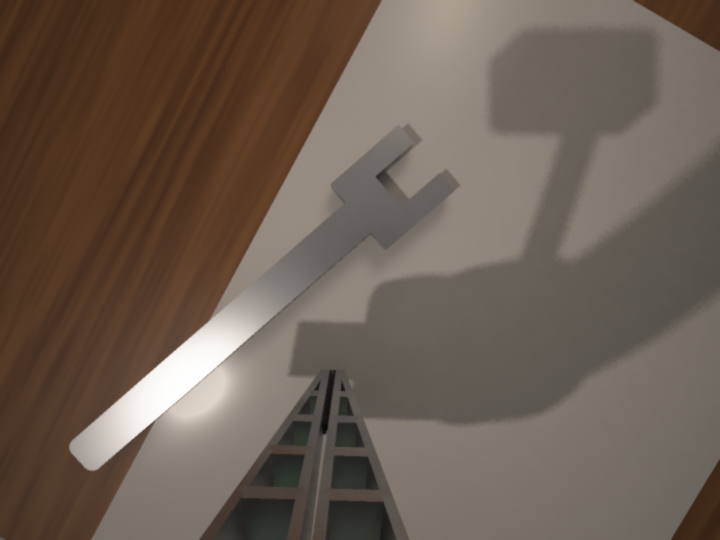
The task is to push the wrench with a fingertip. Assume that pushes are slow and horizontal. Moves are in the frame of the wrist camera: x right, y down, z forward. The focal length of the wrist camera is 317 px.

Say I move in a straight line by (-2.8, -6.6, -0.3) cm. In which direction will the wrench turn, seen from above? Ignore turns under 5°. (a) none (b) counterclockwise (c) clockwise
b

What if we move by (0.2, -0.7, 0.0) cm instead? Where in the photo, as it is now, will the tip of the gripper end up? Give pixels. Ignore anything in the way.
(337, 359)

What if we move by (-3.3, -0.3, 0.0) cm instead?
(262, 368)
